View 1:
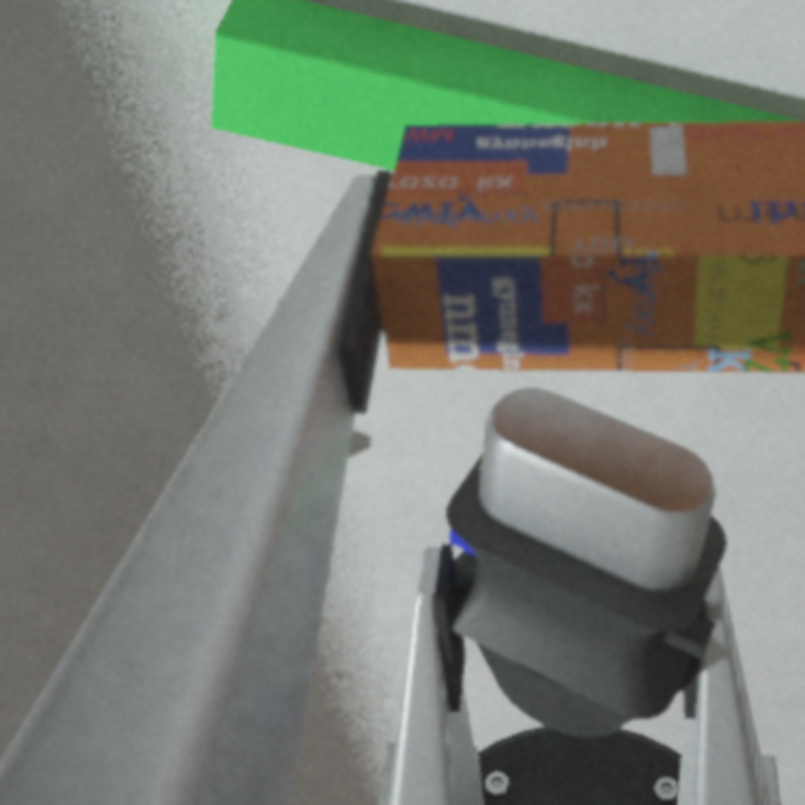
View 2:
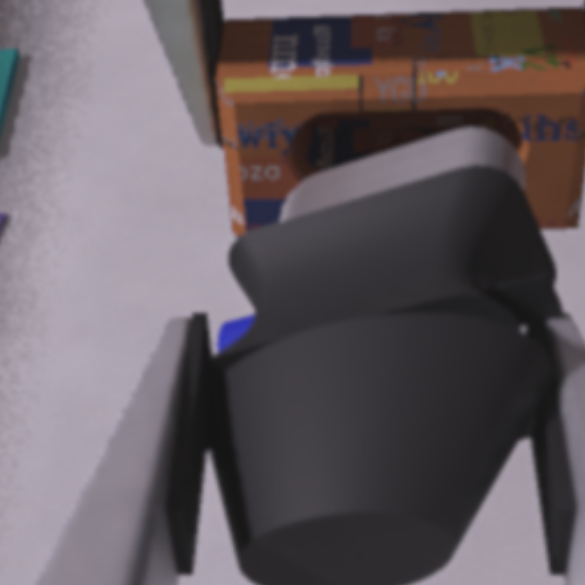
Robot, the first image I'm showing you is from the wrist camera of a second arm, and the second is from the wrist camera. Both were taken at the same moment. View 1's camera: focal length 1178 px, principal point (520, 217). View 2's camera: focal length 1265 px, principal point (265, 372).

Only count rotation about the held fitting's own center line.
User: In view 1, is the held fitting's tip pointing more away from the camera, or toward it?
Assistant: Toward
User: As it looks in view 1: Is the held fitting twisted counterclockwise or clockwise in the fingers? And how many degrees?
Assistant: Clockwise, 23°
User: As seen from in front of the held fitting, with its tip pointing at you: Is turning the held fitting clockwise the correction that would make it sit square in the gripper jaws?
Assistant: No
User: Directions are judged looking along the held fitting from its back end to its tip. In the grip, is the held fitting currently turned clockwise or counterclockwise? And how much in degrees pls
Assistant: Counterclockwise, 23°
